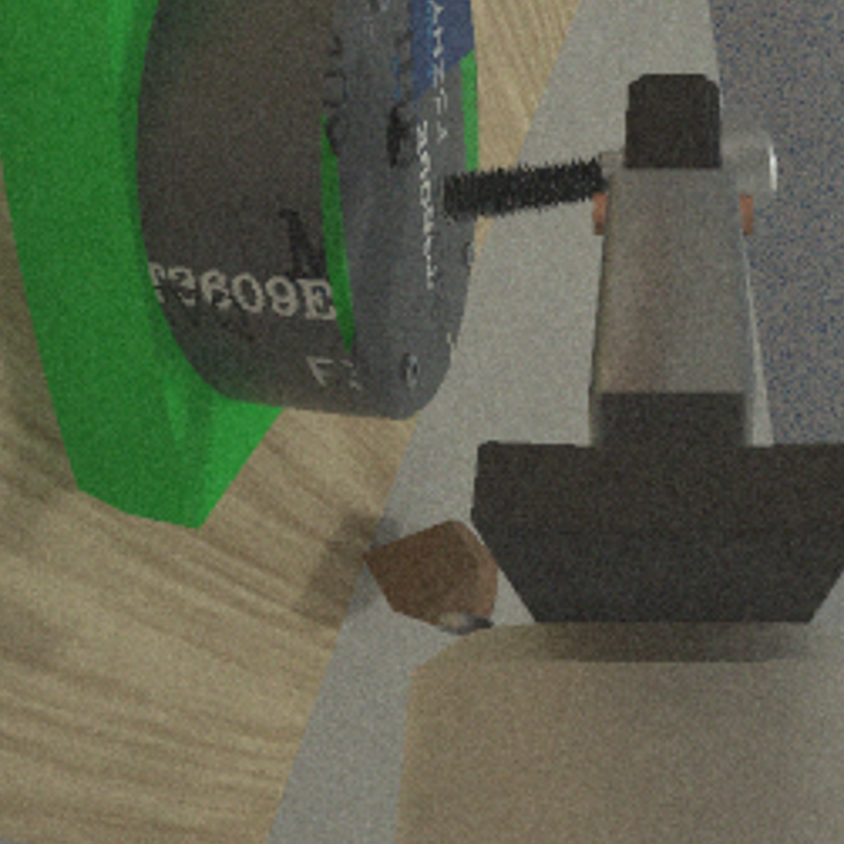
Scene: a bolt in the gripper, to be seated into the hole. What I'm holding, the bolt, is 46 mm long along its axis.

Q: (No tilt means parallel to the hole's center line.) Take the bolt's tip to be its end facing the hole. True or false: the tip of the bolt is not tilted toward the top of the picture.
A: True

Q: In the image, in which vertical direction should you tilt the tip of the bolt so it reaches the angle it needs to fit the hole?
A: Up

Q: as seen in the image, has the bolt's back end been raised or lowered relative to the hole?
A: it's been raised.

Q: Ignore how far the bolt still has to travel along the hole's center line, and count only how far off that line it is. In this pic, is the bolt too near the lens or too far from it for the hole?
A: Too near

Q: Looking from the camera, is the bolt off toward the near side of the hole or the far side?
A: Near side

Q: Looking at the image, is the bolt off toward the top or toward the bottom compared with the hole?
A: It's off toward the bottom of the image.

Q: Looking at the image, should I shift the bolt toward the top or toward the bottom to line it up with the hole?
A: Shift it toward the top of the image.

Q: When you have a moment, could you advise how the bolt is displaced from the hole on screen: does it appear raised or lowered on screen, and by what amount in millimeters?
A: Lowered, 8.8 mm

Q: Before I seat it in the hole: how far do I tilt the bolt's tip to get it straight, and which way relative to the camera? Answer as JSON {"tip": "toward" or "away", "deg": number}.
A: {"tip": "away", "deg": 6}

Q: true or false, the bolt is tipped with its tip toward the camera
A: true
